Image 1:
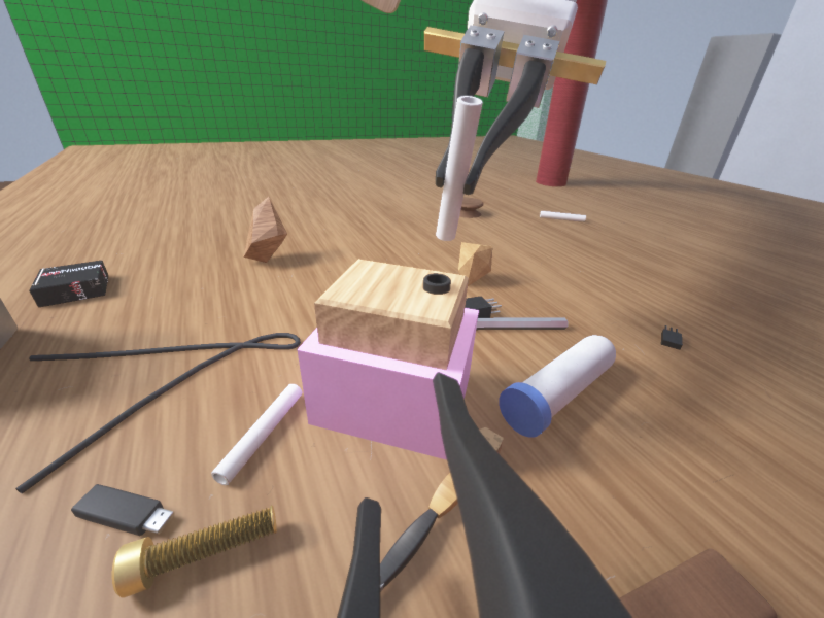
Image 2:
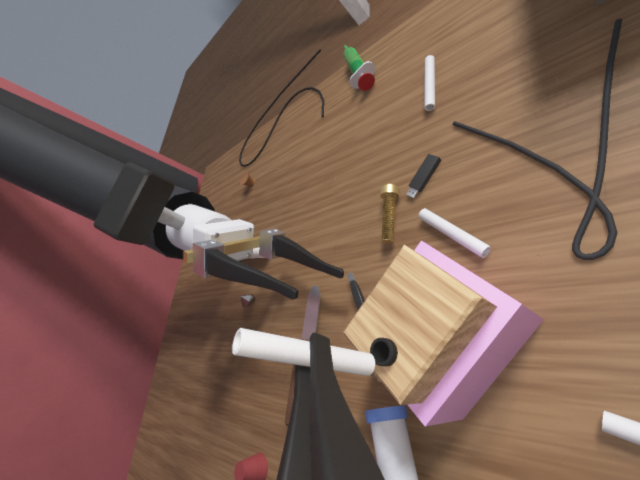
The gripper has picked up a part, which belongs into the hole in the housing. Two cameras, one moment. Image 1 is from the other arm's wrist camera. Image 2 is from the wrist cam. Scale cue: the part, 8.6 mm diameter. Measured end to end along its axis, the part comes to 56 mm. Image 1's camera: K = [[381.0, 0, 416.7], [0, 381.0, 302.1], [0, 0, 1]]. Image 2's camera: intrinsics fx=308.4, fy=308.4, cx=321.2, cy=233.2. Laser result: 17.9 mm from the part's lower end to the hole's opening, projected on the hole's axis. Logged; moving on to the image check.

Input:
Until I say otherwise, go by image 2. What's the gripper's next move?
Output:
Swing the part's back end 3° toward the bottom of the picture and 15° toward the viewer, pivoting on its tip. Shift the part 5.8 mm toward the top of the picture and 5.8 mm away from the viewer. Then guide it straight in.
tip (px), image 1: (445, 235)
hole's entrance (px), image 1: (437, 278)
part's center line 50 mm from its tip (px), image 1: (467, 117)
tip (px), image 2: (367, 364)
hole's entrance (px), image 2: (380, 351)
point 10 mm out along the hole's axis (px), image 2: (368, 349)
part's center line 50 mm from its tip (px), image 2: (253, 344)
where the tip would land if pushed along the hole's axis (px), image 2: (391, 366)
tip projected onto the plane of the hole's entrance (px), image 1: (442, 271)
